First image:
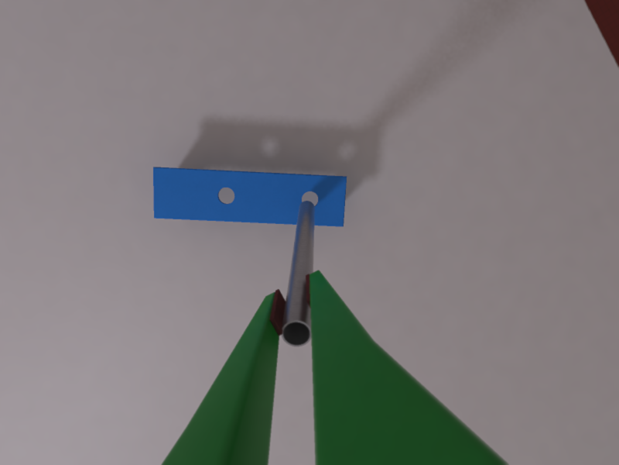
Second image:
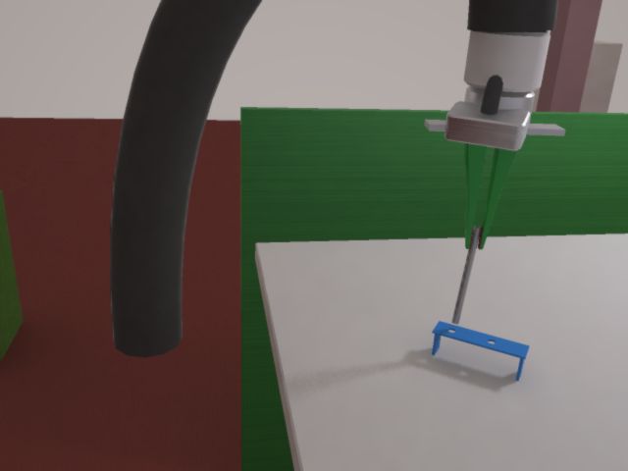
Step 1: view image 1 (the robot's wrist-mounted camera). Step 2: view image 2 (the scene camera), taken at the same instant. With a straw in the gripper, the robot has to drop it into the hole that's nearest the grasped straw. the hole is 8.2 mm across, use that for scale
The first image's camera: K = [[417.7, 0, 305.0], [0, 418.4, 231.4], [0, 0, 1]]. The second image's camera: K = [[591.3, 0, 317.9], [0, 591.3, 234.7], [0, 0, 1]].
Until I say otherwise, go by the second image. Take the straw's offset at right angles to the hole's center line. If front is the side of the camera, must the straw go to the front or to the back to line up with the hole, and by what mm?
To the front, 2.9 mm.
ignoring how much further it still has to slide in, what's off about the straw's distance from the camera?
it's too far
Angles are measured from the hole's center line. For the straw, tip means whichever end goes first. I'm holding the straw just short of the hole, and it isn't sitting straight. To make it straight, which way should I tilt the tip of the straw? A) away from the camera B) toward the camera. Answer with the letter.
A
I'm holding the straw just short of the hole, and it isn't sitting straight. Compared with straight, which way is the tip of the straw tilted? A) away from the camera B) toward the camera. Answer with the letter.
B
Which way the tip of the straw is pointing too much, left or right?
It points too much to the left.
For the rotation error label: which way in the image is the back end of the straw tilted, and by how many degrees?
Right, 4°
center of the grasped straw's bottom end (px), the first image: [306, 208]
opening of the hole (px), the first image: [310, 199]
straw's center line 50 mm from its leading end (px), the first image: [303, 249]
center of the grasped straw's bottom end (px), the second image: [455, 322]
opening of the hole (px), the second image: [451, 330]
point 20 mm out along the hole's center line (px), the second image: [454, 313]
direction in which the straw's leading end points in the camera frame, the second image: [-0.16, 0.96, 0.24]
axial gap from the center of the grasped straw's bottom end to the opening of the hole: 7.7 mm
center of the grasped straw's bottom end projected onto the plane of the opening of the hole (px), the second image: [454, 329]
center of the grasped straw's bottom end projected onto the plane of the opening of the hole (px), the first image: [306, 206]
